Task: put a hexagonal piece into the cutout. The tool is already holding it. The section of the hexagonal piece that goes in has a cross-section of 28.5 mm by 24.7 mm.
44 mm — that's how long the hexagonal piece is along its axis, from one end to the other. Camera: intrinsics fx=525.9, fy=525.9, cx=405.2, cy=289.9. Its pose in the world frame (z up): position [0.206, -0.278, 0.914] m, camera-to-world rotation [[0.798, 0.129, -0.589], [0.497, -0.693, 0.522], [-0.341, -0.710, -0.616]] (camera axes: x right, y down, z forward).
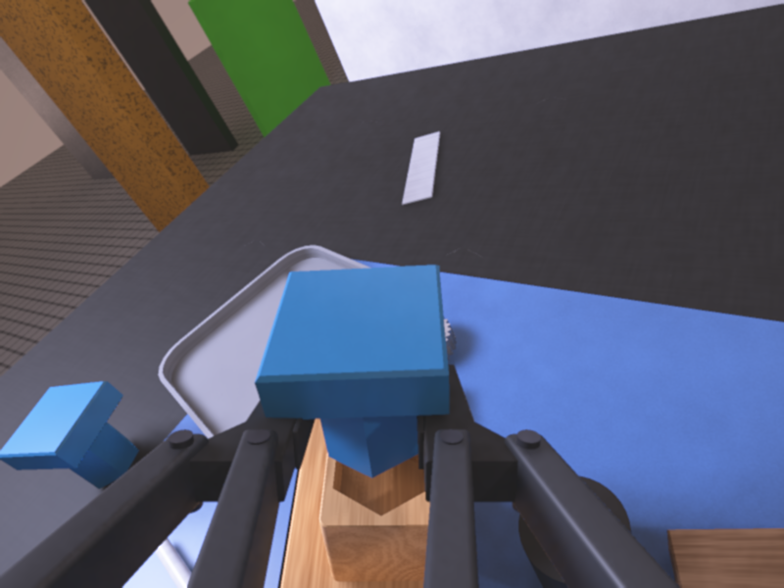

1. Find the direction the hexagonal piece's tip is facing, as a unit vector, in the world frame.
[-0.20, -0.22, -0.96]
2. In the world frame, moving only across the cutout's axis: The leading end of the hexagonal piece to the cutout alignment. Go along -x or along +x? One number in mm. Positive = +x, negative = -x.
1.8
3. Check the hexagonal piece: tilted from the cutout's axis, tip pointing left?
no
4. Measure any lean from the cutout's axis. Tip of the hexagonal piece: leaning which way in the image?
Right
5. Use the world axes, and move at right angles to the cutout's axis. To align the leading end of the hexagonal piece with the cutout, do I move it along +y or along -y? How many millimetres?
+y, 0.5 mm
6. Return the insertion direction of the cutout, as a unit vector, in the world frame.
[-0.29, -0.18, -0.94]
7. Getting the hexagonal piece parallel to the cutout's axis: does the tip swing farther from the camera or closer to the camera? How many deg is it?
farther, 4.7°
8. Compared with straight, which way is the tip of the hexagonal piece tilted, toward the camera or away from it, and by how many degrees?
Toward the camera, 4.7°
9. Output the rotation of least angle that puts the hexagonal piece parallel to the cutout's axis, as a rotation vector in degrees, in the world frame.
[2, 5, -2]
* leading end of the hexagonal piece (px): (374, 433)
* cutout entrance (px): (382, 462)
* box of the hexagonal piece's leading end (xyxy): [329, 397, 418, 475]
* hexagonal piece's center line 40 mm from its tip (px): (359, 325)
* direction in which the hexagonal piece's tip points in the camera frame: [0.06, 0.80, 0.59]
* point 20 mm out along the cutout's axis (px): (380, 423)
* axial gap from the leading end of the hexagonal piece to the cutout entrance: 14.1 mm
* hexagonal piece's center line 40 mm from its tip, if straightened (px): (368, 334)
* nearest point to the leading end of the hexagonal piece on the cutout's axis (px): (381, 435)
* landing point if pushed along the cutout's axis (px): (376, 461)
